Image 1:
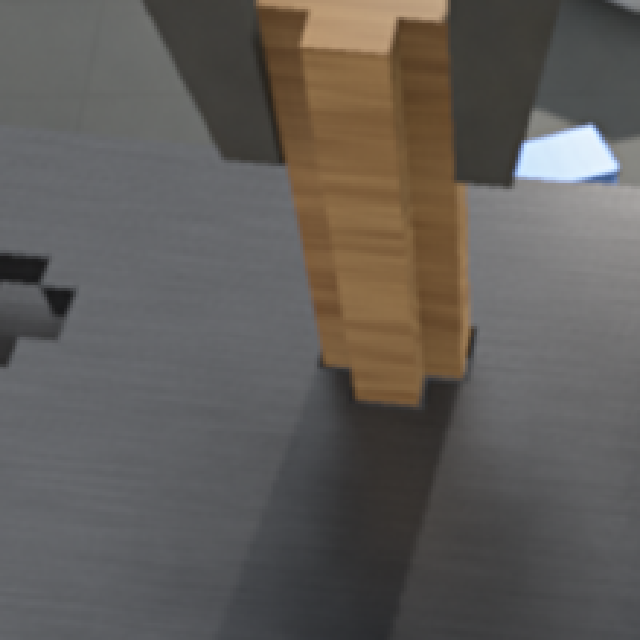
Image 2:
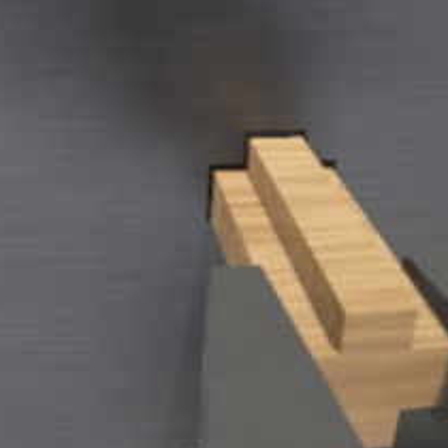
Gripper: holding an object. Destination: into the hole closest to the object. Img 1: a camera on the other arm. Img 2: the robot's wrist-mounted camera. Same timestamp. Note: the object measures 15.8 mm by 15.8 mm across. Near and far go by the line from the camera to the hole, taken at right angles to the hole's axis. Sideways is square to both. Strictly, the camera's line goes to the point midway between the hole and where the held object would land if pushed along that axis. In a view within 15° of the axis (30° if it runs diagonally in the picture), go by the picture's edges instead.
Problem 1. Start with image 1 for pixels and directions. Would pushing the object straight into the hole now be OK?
Yes. It's lined up and straight, so push it straight in.
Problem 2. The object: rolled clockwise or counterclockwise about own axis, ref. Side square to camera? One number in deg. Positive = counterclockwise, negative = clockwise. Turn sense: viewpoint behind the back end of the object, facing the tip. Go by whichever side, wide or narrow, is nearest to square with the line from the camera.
-13
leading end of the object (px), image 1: (397, 347)
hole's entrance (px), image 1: (398, 346)
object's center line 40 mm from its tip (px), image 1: (366, 39)
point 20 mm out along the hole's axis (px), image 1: (385, 216)
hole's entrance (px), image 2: (271, 191)
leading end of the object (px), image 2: (271, 194)
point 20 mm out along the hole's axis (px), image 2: (308, 260)
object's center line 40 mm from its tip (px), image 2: (356, 355)
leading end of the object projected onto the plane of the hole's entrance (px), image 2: (271, 193)
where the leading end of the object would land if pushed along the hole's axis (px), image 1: (398, 348)
